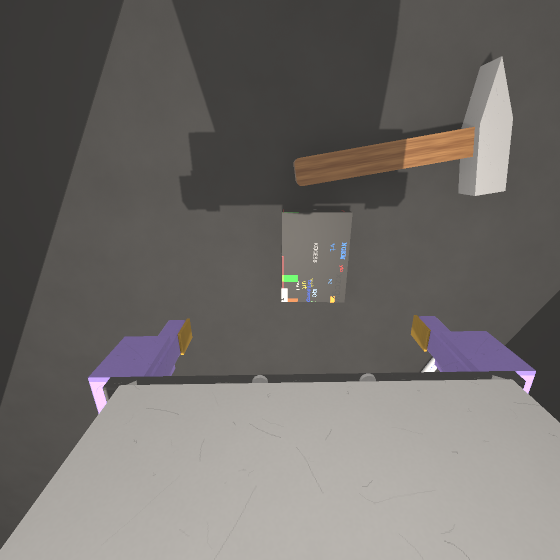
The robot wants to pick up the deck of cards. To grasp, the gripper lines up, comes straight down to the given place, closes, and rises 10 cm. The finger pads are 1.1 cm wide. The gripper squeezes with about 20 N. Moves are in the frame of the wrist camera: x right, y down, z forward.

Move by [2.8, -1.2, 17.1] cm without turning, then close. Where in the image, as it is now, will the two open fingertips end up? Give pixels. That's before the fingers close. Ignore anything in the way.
[264, 291] and [366, 289]

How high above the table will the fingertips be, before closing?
0.9 cm

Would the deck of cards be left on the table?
No.

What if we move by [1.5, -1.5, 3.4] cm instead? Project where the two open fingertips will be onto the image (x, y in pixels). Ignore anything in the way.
[233, 293] and [412, 291]

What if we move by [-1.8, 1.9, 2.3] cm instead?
[172, 354] and [362, 351]

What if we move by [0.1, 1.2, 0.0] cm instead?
[193, 351] and [414, 347]

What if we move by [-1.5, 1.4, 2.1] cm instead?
[175, 347] and [368, 344]

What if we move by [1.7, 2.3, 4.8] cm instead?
[239, 350] and [406, 348]

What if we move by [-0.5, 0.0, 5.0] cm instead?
[206, 315] and [370, 313]

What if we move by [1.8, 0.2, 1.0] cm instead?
[230, 328] and [437, 324]

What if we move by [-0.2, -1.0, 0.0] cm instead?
[187, 308] and [407, 304]
